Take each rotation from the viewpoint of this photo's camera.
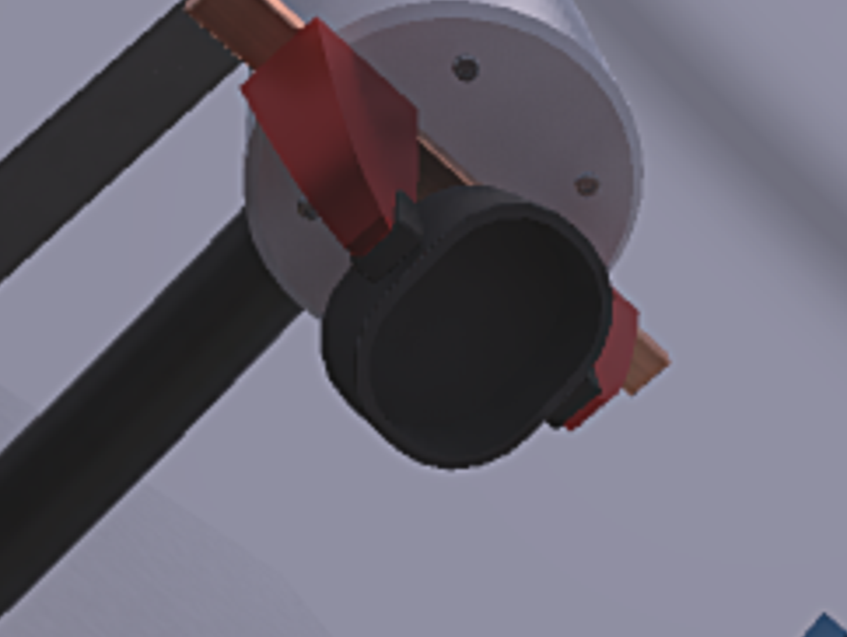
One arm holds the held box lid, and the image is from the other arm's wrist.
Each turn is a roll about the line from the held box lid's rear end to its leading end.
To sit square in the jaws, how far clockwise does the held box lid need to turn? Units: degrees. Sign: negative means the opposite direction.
-5
